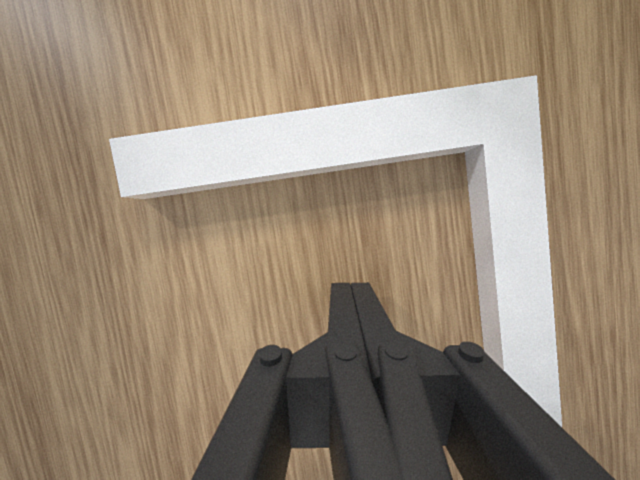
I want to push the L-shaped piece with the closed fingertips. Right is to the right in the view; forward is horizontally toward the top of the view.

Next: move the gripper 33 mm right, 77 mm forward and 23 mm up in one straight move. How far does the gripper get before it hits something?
All the way

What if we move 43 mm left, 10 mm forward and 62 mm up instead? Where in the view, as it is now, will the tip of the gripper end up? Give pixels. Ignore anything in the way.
[17, 413]

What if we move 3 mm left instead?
[341, 308]

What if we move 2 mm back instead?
[349, 314]
